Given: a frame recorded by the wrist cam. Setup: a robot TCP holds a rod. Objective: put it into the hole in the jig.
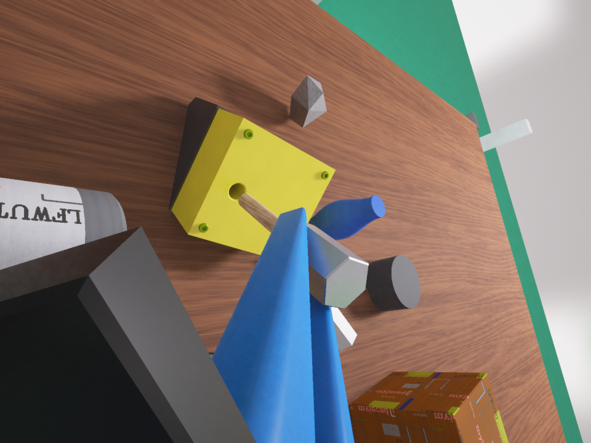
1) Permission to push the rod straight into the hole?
Yes. It's lined up and straight, so guide it straight in.
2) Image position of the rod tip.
[245, 200]
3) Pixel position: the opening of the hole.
[237, 191]
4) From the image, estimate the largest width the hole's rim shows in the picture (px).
17 px
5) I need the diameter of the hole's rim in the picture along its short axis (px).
15 px
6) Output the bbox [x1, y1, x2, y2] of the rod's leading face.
[238, 193, 251, 207]
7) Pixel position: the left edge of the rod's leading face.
[238, 201]
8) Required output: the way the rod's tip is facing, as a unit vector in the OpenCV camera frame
[-0.52, -0.37, 0.77]
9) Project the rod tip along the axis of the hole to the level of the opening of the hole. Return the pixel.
[236, 193]
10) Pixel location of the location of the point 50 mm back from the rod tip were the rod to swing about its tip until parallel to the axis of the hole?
[300, 246]
